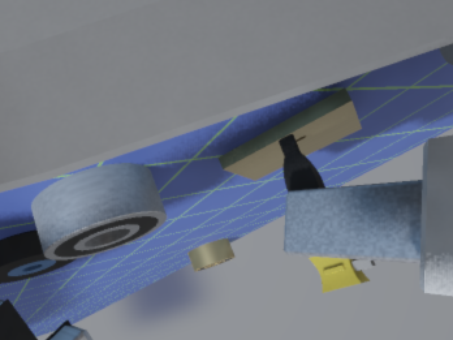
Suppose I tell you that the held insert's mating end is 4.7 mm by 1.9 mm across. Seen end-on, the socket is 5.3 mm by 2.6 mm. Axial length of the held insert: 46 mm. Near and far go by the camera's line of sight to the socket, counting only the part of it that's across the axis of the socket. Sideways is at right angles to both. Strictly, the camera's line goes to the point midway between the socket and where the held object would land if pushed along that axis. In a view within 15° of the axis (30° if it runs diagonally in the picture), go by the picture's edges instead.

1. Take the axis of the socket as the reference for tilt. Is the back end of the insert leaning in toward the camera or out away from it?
toward

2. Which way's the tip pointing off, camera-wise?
Away from the camera.

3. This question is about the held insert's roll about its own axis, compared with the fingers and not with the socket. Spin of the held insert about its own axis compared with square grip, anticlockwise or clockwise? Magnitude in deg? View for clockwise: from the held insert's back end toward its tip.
Unclear from this view: somewhere between 30 deg clockwise and 6 deg anticlockwise. I'd look again from closer, or from another side.

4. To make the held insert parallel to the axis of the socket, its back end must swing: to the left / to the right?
Right

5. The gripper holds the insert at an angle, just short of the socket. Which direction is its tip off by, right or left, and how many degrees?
Right, 3 degrees

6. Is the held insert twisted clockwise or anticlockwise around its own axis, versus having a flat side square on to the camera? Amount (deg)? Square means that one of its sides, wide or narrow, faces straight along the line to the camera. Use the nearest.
Hard to tell from this view: probably between 17 deg clockwise and 19 deg anticlockwise. A closer look or another angle would help.

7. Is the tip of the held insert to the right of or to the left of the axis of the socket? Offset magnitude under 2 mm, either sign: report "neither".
Left

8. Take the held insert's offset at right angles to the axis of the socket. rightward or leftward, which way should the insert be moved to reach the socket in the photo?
rightward

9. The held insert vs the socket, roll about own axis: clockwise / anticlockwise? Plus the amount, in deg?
Unclear from this view: somewhere between 15 deg clockwise and 21 deg anticlockwise. I'd look again from closer, or from another side.

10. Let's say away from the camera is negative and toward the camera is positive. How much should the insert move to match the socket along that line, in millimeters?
-13 mm
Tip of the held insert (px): (285, 137)
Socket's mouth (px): (298, 140)
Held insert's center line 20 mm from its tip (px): (310, 197)
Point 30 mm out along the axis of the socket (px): (338, 224)
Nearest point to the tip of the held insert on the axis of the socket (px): (299, 143)
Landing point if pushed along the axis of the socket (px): (284, 134)
